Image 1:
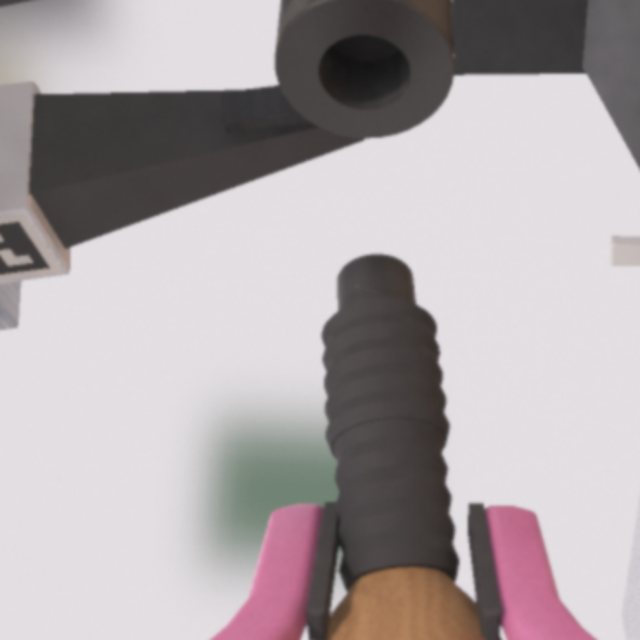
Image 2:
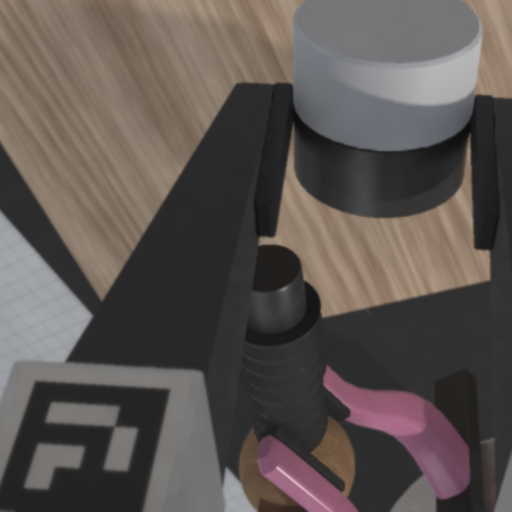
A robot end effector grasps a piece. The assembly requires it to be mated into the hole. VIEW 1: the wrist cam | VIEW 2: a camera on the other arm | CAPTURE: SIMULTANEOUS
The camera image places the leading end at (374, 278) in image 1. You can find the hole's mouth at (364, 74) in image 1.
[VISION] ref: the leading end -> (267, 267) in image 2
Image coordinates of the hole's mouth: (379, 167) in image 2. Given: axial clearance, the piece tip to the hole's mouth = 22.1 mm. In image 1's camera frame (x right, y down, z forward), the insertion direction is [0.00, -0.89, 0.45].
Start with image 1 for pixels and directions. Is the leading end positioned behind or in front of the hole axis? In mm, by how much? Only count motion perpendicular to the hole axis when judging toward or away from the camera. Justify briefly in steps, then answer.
Image 1: leading end at (374, 278), hole at (364, 74)
Image 2: leading end at (267, 267), hole at (379, 167)
Let g be the gap along the axis, d the offset away from image 1's camera, and s the offset to the right in image 1
s ≈ 2.2 mm
In image 1 it looks 27.4 mm out along the axis: 0.66 g + 0.75 d - 0.01 s = 27.4
In image 2 it looks -17.2 mm across the axis (right is positive): -1.0 d - 0.06 s = -17.2
Solving: g = 22.2 mm, d = 17.1 mm
So: 17.1 mm behind
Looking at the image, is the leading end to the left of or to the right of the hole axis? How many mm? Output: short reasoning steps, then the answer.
Leading end at (374, 278), hole at (364, 74)
Gap along the axis ≈ 22.1 mm
Pushed straight in, it lands at (377, 162)
Its miss has a component of 14.8 px to the right
Scale that way ≈ 6.74 px/mm
Offset = 14.8 / 6.74 = 2.2 mm
So: 2.2 mm right
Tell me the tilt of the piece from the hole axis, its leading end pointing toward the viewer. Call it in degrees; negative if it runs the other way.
-4
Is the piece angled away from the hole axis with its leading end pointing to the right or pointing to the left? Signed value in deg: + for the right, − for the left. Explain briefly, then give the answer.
Leading end at (374, 278)
50 mm back along its center line: (404, 620)
If it were straight, that would be at (367, 629)
The difference has a component of 35.8 px to the right
At about 8.63 px/mm, that's 35.8 / 8.63 = 4.1 mm
Its back end leans asin(4.1 / 50) = 5° that way, so its leading end points to the left
So: -5
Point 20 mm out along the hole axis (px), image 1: (361, 186)
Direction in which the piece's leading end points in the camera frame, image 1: [-0.08, -0.86, 0.51]
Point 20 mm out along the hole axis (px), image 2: (373, 269)
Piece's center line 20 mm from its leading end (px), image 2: (279, 345)
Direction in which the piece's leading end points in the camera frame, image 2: [-0.03, -0.74, -0.67]
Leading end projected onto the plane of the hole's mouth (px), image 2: (263, 155)
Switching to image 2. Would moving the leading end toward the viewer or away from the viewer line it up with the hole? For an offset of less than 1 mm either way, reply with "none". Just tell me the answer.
Toward
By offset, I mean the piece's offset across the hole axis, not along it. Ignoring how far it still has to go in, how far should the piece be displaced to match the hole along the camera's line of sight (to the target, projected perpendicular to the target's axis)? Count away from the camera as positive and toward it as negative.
-2.5 mm
